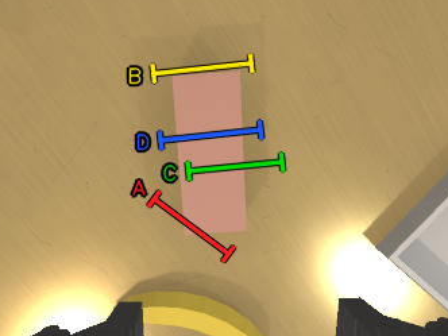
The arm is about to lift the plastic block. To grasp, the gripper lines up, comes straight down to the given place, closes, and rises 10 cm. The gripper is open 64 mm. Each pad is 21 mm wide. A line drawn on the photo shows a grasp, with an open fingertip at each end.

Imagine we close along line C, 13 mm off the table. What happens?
A finger hits the plastic block on the way in.
